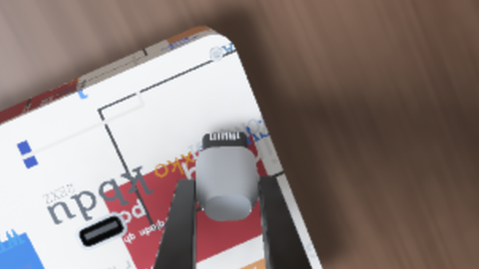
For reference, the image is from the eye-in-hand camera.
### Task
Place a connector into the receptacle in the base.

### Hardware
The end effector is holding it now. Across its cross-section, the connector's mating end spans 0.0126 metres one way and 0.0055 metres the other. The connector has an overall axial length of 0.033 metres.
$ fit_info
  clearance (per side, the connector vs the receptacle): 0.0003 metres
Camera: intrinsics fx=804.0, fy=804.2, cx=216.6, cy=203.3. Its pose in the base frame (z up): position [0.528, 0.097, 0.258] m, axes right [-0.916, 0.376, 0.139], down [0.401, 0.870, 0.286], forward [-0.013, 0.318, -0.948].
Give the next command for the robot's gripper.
Swing the connector's tail end 10.6° right and 15.9° toward the camera, pivoting on its tip. Turn it 18.7° counterclockwise, as seen from its tail end. Shift the connector 41 mm left and 18 mm away from the camera. Then slide it straight in.
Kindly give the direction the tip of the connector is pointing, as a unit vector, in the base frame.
[-0.22, -0.24, -0.95]
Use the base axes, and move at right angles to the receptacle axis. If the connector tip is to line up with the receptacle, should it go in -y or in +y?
+y
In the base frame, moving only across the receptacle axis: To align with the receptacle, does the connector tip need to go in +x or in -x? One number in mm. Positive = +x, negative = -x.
+43
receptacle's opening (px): (101, 231)
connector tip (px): (224, 140)
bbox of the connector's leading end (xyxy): [202, 131, 246, 149]
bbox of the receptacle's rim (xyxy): [78, 215, 123, 247]
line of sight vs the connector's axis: 30.1°
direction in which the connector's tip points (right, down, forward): [-0.02, -0.57, 0.82]
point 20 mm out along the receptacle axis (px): (101, 254)
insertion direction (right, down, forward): [-0.14, -0.29, 0.95]
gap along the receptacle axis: 5 mm
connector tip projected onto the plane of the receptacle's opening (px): (222, 137)
